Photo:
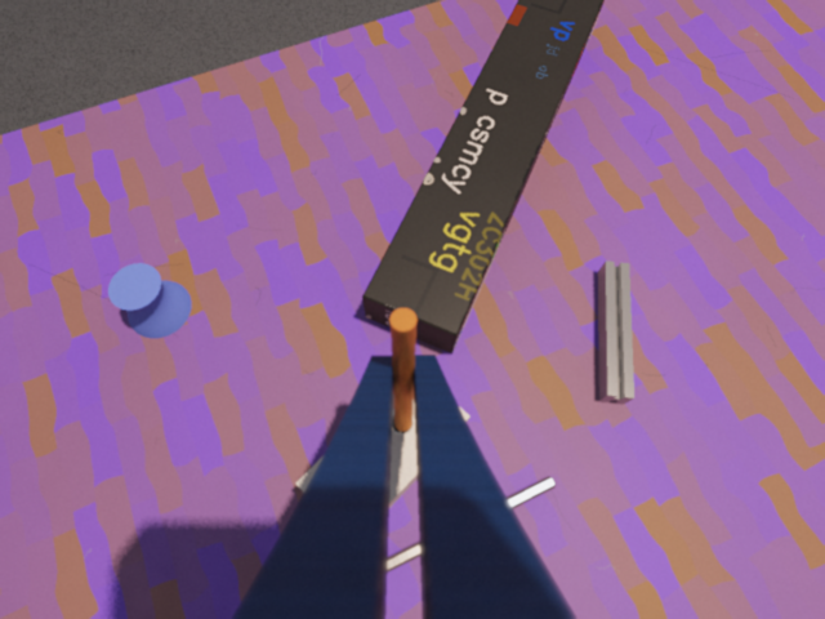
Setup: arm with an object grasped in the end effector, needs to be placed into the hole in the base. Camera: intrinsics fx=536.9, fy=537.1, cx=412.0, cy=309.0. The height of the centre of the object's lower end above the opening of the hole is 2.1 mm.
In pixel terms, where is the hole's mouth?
[401, 423]
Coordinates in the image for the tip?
[403, 422]
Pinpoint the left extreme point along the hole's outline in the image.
[392, 423]
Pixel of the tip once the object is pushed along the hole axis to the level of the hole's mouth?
[403, 424]
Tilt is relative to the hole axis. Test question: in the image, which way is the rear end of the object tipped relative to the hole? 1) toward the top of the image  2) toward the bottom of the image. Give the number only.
1
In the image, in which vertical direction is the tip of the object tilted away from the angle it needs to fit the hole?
Down
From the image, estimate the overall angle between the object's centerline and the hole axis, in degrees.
8
